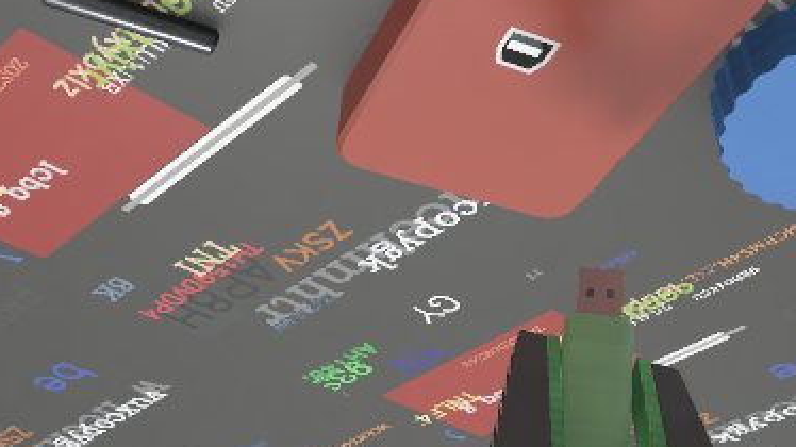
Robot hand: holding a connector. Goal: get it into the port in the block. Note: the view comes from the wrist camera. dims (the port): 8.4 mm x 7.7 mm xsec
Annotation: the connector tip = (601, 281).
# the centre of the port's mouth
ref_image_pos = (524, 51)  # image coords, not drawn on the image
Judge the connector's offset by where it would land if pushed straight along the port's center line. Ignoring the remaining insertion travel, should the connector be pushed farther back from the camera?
No.
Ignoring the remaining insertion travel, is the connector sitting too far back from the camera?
Yes.
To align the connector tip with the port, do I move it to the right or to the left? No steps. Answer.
left
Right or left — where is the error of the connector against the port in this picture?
Right
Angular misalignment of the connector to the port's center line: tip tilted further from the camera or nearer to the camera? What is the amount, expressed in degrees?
9.2° further
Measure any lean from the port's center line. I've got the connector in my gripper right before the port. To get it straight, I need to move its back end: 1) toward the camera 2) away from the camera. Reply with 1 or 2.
2
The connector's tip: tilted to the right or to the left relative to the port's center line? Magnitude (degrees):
7.6° right
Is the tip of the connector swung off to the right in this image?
Yes.
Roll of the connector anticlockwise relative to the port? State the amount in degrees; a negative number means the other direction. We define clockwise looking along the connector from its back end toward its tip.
29.3
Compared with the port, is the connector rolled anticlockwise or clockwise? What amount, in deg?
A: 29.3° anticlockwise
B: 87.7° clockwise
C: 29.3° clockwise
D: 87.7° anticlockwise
A
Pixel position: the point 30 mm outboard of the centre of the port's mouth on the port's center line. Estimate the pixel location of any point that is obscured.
(530, 185)
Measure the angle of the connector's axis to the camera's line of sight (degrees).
50.2
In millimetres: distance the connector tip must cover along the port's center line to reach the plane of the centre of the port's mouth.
30 mm
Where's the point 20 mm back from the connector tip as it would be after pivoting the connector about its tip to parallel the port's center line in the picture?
(612, 387)
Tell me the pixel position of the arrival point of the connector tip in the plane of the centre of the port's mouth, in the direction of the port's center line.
(588, 148)
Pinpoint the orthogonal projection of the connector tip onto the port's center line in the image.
(531, 188)
